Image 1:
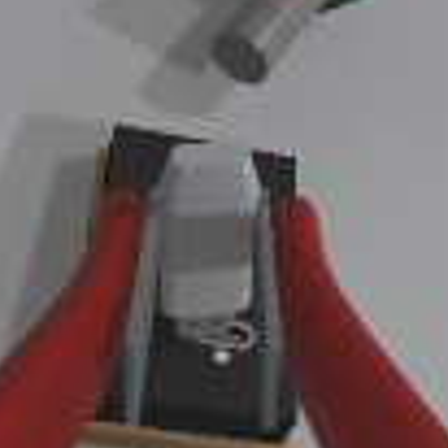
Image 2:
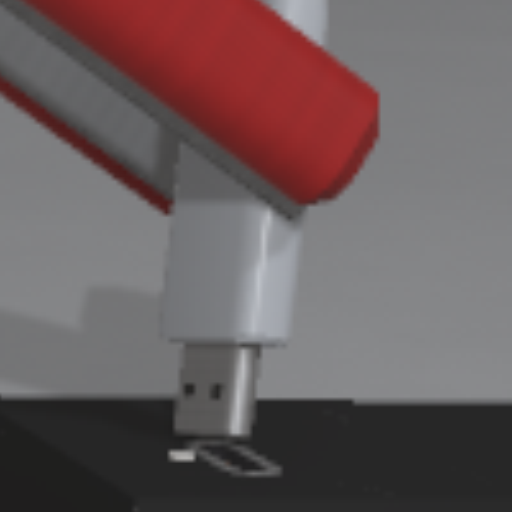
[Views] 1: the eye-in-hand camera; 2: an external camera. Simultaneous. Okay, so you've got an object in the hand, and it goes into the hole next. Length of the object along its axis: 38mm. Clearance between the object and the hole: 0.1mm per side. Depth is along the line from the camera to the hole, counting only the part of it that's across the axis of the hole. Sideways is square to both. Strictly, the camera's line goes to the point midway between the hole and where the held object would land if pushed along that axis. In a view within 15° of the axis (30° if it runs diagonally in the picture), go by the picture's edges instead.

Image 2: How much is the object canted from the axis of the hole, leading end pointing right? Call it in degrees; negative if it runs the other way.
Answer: 0

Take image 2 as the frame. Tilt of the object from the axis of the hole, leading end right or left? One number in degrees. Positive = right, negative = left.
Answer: 0

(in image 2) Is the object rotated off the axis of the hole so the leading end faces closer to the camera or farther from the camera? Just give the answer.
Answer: closer

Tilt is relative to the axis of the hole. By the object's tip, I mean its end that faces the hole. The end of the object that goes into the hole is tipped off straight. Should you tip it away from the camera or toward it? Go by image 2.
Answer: away

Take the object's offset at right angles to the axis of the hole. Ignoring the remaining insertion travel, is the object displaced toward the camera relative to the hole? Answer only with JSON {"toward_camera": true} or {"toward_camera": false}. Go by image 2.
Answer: {"toward_camera": false}

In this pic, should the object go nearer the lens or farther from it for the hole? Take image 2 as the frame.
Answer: Nearer

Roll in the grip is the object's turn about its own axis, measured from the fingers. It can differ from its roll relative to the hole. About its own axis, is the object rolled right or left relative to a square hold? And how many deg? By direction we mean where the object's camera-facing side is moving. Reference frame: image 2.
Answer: right, 9°
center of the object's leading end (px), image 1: (203, 329)
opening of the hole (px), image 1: (222, 332)
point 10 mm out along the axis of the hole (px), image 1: (239, 300)
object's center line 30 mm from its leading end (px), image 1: (208, 197)
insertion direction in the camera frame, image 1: [-0.28, 0.61, 0.74]
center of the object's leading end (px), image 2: (211, 436)
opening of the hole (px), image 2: (233, 458)
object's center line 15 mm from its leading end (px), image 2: (234, 239)
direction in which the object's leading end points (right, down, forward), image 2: [-0.10, 0.99, -0.10]
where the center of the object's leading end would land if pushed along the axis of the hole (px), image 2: (209, 448)
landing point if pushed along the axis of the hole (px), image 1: (202, 332)

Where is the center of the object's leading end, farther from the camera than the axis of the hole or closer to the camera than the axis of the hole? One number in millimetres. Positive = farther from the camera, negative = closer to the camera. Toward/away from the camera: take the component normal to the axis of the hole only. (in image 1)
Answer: -1.6

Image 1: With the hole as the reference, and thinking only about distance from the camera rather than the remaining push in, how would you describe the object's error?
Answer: Closer to the camera than the target
